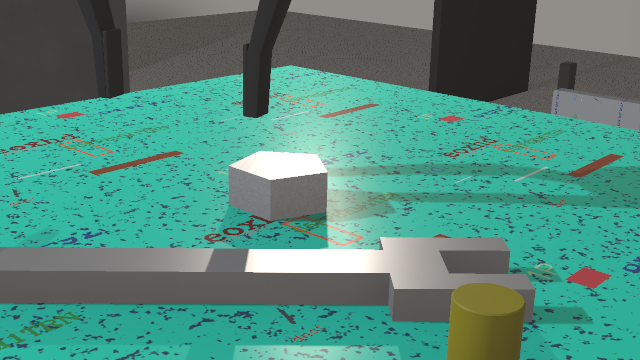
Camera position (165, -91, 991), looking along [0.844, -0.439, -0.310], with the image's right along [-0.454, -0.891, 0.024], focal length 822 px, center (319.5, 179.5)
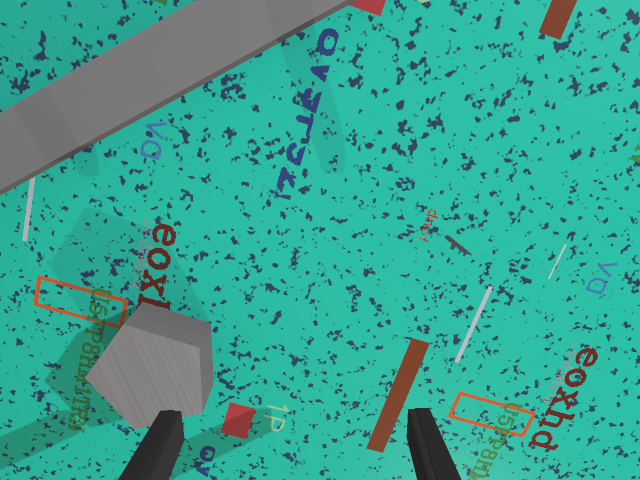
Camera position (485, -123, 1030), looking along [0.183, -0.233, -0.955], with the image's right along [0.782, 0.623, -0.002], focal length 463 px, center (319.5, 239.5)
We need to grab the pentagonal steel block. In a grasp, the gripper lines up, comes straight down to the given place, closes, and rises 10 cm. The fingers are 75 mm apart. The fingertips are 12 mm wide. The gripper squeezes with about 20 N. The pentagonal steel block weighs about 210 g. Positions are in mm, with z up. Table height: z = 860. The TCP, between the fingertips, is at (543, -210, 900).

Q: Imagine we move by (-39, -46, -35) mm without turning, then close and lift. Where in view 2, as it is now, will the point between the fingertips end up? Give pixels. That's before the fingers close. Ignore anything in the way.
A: (158, 390)

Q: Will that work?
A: Yes.
